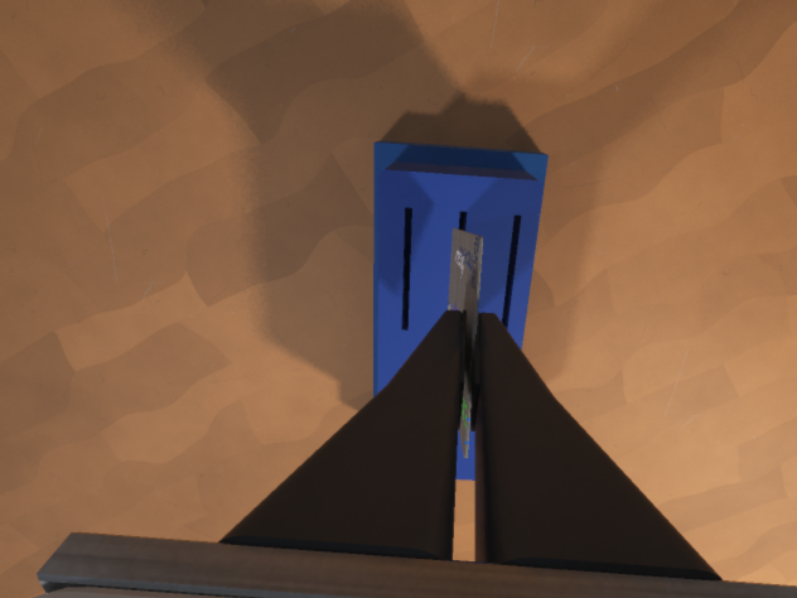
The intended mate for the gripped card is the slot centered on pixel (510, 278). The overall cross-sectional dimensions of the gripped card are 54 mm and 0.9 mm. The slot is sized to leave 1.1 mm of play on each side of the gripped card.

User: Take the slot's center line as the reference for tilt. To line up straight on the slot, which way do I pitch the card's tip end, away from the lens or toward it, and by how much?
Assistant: Toward the lens, 10°
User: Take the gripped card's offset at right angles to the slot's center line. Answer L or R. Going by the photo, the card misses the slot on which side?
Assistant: L
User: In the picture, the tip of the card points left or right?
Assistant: left
